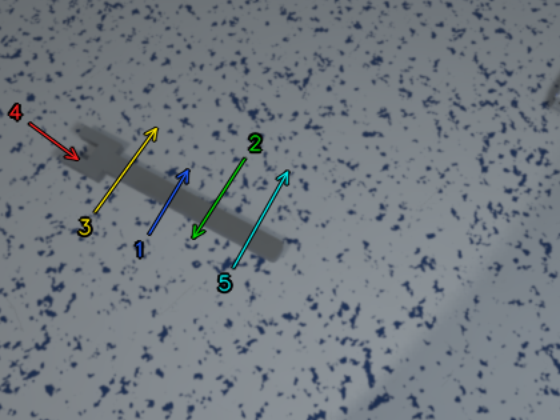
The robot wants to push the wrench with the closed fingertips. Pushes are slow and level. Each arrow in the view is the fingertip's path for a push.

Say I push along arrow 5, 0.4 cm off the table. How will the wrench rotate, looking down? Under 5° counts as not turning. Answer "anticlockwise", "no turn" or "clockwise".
anticlockwise
